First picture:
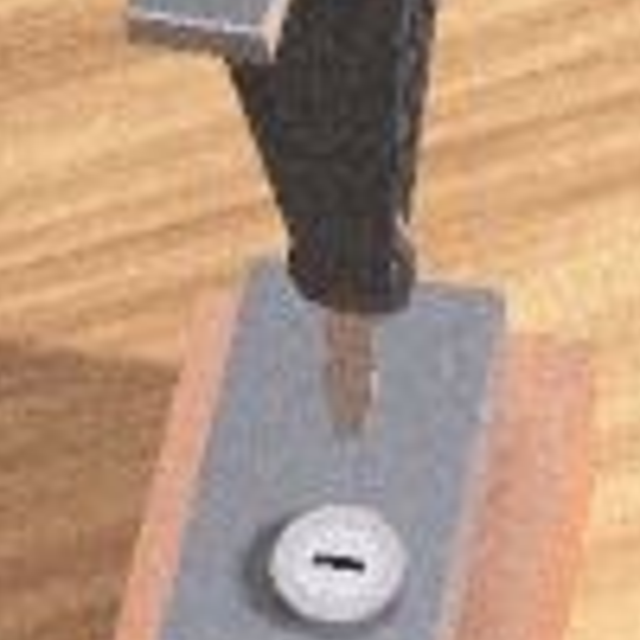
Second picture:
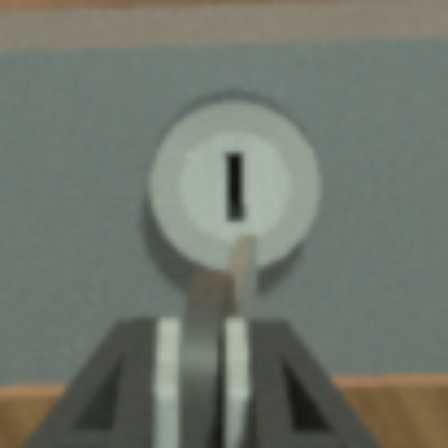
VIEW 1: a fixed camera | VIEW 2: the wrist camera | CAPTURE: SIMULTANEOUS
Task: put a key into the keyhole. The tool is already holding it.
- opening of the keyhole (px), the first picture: (338, 562)
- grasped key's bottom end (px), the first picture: (341, 433)
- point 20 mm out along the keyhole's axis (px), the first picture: (333, 502)
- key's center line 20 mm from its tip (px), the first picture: (346, 355)
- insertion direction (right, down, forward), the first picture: [0.03, 0.43, 0.90]
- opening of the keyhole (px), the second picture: (235, 186)
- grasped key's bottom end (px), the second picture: (248, 268)
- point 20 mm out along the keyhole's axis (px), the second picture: (238, 230)
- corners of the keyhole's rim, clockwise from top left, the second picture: (224, 152), (242, 152), (245, 220), (227, 221)
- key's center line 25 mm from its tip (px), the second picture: (227, 337)
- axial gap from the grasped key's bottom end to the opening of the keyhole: 43.0 mm
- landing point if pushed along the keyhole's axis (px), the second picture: (240, 166)
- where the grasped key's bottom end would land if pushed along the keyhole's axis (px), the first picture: (353, 568)

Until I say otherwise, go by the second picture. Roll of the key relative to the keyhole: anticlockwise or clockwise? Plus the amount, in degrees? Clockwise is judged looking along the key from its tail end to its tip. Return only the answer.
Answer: clockwise, 2°

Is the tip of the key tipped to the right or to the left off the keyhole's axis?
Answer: right

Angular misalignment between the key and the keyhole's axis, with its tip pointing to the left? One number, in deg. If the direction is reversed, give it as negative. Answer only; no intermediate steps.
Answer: -6

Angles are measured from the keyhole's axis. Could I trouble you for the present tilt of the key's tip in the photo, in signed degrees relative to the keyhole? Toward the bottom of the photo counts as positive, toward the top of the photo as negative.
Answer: +4°

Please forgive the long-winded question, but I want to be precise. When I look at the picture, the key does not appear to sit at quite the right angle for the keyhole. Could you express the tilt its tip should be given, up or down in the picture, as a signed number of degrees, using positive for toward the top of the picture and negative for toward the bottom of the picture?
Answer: +4°

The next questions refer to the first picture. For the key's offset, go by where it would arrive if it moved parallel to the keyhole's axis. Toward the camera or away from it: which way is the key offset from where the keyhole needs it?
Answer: Toward
